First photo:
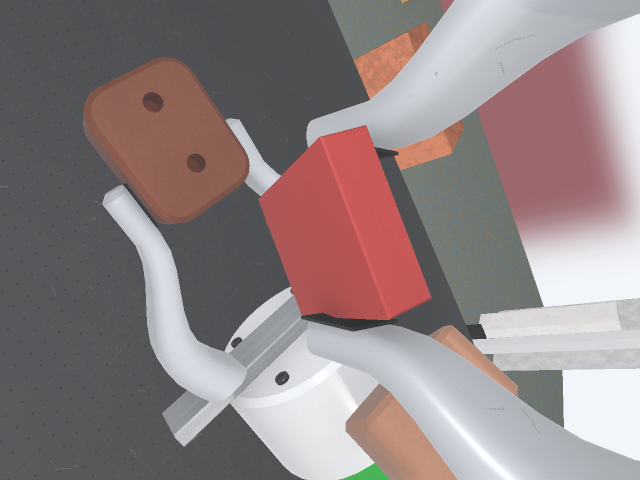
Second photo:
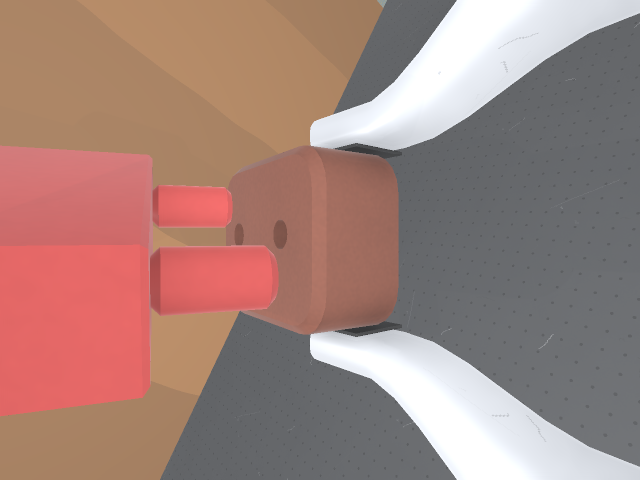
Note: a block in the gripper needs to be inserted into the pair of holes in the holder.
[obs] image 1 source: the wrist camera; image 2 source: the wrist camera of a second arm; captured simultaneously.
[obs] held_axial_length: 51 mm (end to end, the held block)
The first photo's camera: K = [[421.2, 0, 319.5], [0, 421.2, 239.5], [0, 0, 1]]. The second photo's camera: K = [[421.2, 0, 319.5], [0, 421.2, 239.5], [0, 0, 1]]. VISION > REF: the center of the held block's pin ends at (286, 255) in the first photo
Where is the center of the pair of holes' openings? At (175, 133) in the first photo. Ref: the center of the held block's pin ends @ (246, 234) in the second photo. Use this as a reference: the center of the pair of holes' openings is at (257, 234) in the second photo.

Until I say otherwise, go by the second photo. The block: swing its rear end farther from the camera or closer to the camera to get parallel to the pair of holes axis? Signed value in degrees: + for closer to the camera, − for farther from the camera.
12.0
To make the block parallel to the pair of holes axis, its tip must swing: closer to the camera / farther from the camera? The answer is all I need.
farther
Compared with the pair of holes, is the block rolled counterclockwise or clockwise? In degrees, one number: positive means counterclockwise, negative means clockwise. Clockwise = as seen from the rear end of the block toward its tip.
-18.7
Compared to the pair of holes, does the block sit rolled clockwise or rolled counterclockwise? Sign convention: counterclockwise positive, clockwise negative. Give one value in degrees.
-18.7
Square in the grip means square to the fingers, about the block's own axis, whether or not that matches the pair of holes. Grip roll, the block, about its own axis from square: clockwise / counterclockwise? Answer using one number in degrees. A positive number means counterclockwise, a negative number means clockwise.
18.7
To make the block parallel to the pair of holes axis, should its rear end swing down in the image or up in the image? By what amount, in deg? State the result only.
up, 0.5°
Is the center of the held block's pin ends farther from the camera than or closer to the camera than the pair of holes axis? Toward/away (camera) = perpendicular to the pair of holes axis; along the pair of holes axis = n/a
closer
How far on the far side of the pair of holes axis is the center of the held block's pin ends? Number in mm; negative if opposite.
-43
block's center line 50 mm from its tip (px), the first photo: (376, 220)
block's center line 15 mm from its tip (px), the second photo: (61, 234)
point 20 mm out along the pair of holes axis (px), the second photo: (155, 234)
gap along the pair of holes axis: 21 mm
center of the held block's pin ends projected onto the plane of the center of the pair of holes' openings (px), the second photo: (407, 235)
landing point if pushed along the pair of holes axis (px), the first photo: (258, 252)
